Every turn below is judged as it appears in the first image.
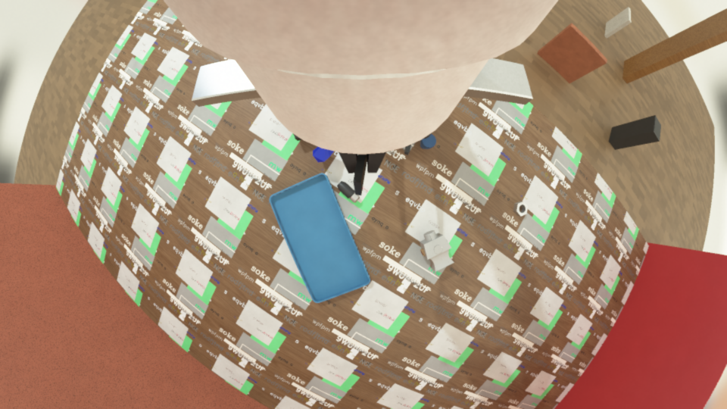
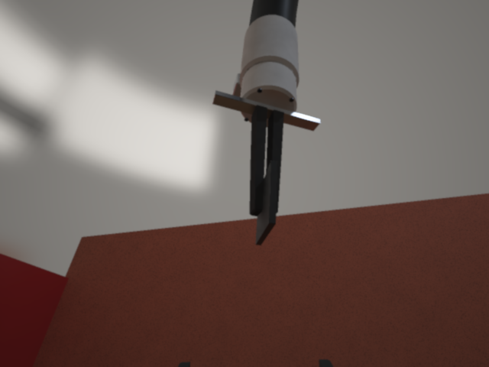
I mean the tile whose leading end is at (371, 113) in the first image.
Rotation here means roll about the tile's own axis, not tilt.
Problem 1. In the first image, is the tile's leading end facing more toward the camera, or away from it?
away

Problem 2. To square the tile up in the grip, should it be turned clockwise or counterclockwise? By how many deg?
0.0 deg
